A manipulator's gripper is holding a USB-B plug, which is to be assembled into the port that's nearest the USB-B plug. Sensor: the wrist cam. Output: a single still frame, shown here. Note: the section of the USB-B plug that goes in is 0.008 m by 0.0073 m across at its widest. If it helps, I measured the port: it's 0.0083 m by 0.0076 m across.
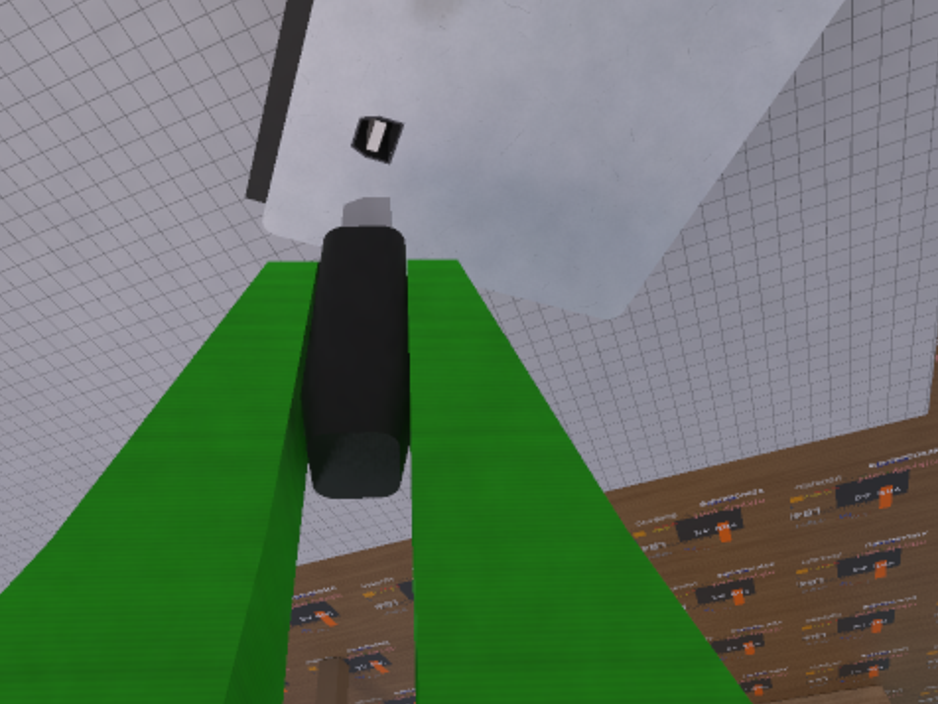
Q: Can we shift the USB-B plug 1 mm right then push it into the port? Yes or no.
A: No. Roll the USB-B plug 19° clockwise, as seen from its back end. Then make that move, and push it straight in.
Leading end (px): (367, 218)
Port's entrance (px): (376, 138)
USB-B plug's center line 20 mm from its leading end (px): (363, 299)
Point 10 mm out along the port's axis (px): (375, 162)
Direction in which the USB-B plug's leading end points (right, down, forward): [-0.02, -0.60, 0.80]
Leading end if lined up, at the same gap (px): (372, 217)
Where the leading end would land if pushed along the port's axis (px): (372, 139)
